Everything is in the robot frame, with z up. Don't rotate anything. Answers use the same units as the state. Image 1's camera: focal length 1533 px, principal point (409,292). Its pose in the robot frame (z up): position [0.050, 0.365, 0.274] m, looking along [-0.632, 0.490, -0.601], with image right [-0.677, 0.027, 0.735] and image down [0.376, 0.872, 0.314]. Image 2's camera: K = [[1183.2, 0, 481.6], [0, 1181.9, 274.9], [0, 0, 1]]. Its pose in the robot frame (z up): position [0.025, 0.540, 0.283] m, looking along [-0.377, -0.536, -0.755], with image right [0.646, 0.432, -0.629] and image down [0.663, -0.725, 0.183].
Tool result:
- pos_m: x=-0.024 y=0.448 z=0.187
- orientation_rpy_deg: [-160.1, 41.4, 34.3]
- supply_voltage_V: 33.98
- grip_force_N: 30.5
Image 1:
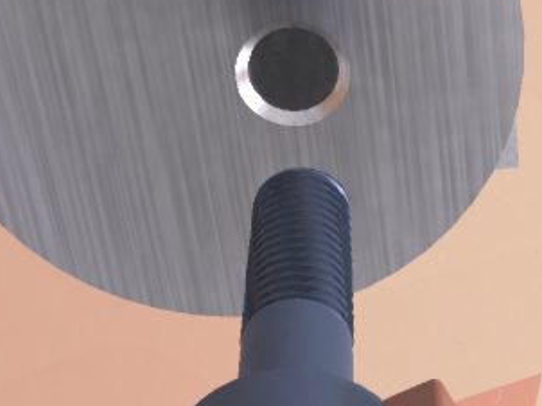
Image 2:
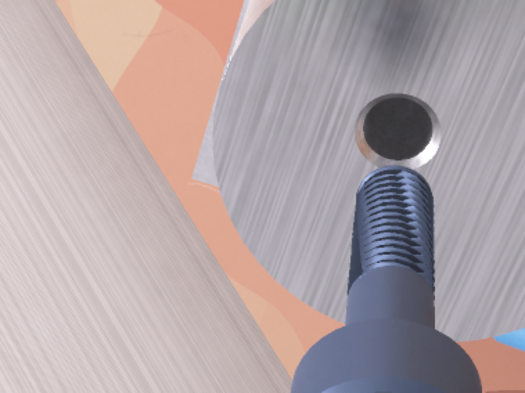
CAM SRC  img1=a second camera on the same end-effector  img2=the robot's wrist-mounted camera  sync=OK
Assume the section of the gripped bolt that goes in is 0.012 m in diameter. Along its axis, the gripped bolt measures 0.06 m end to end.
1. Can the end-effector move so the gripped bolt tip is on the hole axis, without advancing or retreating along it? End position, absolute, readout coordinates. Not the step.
x=-0.023 y=0.444 z=0.186
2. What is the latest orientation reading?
[-160.1, 41.4, 34.3]
